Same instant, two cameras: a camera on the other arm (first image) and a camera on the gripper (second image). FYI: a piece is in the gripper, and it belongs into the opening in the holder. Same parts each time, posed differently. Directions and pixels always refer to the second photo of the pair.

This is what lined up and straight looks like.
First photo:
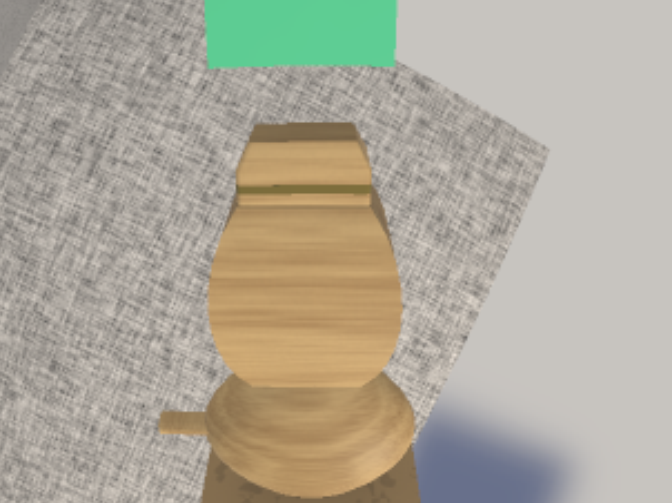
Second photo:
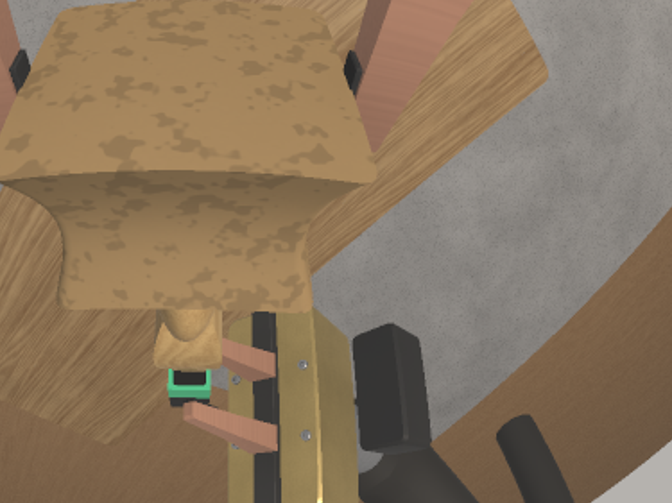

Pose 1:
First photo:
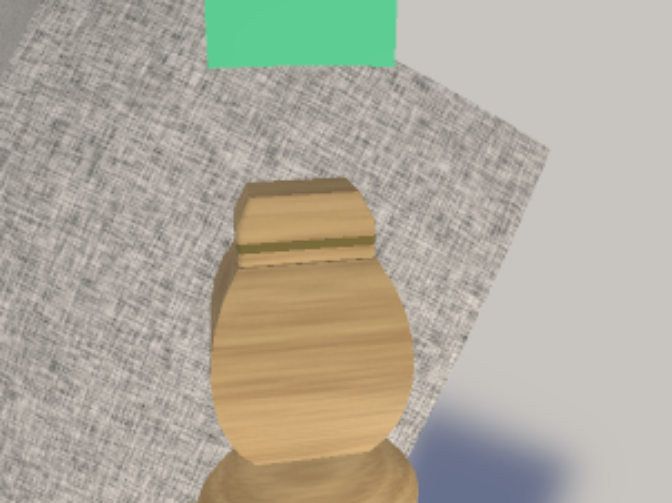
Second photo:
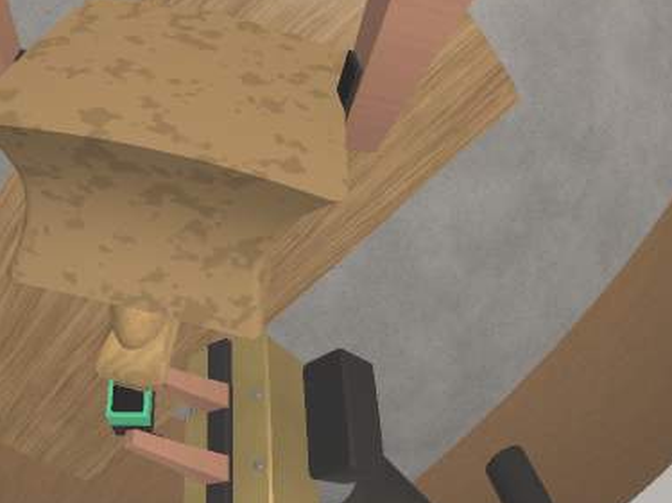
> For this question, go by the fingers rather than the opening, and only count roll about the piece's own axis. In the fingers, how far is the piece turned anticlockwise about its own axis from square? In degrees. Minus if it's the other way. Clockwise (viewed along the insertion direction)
-10.3

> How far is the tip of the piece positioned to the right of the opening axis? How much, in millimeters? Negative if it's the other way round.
5.0

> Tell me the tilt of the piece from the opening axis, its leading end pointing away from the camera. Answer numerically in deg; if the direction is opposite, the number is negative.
3.7

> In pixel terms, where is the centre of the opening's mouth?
x=128, y=388
